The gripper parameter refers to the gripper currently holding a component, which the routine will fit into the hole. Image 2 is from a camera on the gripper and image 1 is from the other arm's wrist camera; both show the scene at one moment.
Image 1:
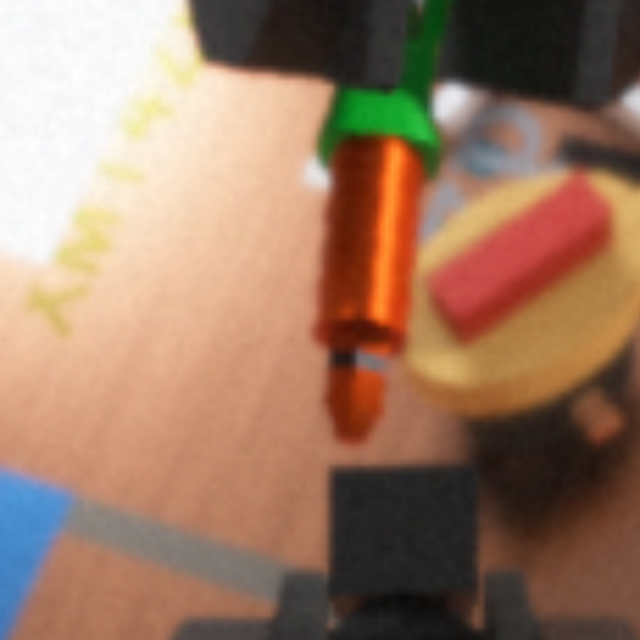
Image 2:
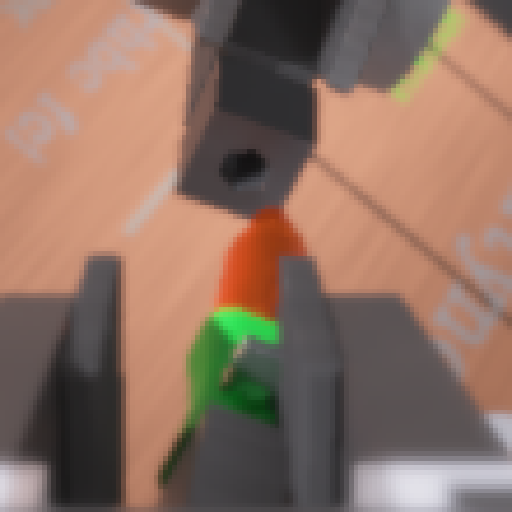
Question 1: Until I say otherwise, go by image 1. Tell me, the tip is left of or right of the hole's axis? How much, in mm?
left, 2.8 mm

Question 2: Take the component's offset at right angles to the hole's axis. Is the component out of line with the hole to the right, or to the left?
left

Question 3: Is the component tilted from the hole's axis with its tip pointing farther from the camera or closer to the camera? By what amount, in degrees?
farther, 1 degree

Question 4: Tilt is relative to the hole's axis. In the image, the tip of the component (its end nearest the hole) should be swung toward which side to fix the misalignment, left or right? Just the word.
right

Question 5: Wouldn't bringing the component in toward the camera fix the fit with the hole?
Yes

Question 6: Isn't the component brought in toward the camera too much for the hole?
No

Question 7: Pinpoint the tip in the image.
[350, 442]

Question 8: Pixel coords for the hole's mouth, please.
[402, 483]

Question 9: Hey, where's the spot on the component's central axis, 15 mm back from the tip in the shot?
[377, 168]

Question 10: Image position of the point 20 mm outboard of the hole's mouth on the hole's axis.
[400, 116]

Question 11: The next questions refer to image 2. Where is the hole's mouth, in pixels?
[244, 170]

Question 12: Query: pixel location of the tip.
[274, 215]

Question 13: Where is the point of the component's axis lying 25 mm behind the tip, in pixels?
[223, 461]

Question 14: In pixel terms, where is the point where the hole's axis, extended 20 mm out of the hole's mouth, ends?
[229, 367]

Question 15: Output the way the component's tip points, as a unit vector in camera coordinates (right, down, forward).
[0.14, -0.67, 0.73]

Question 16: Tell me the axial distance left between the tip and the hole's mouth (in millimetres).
2.5 mm

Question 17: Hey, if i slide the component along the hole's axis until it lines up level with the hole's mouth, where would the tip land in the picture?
[275, 193]

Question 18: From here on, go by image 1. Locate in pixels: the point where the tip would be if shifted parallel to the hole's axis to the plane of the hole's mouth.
[350, 488]
